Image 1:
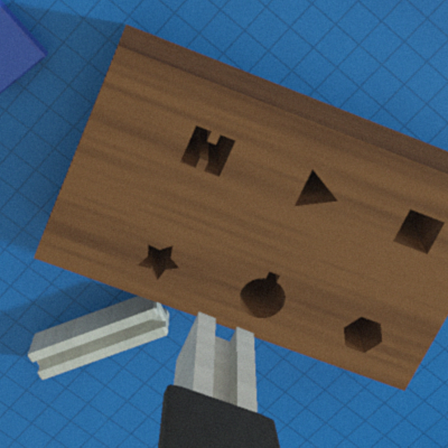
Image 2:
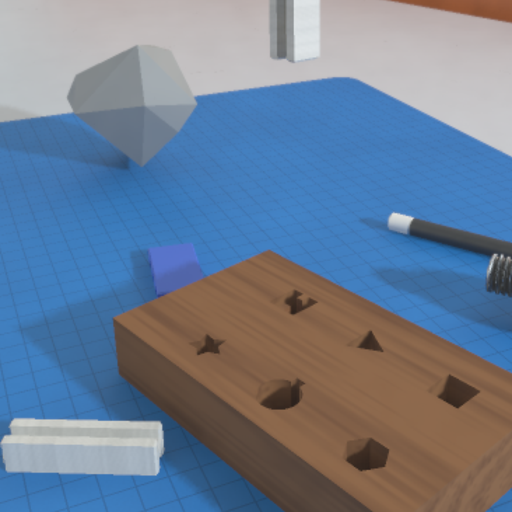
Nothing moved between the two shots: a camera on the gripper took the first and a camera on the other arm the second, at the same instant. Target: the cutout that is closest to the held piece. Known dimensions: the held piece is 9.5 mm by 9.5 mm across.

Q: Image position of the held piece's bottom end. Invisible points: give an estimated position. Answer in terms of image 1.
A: (214, 344)
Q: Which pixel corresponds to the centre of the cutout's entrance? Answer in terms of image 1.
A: (207, 151)
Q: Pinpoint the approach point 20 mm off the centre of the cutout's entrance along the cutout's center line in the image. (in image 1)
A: (208, 186)
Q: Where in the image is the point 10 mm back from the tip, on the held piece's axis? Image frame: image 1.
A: (213, 383)
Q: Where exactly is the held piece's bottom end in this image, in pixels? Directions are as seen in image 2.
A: (294, 59)
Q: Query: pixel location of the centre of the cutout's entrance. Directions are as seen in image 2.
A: (293, 301)
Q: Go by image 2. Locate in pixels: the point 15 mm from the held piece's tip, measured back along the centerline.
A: (294, 2)
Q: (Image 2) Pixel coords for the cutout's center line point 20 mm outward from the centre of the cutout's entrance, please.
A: (293, 244)
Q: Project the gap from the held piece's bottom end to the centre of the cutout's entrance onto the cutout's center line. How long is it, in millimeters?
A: 76.7 mm
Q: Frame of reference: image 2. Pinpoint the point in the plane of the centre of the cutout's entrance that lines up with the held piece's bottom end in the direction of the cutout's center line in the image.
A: (295, 303)
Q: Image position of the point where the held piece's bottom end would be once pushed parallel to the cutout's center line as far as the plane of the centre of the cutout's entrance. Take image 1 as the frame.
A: (210, 152)
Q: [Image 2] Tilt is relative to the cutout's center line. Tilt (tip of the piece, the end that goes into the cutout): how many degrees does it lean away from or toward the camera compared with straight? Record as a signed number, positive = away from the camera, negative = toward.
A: -4°
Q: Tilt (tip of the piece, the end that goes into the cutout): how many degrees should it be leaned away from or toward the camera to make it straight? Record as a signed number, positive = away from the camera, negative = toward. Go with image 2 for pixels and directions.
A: 4°
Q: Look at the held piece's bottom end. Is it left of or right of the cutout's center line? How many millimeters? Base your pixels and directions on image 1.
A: Right, 0.7 mm
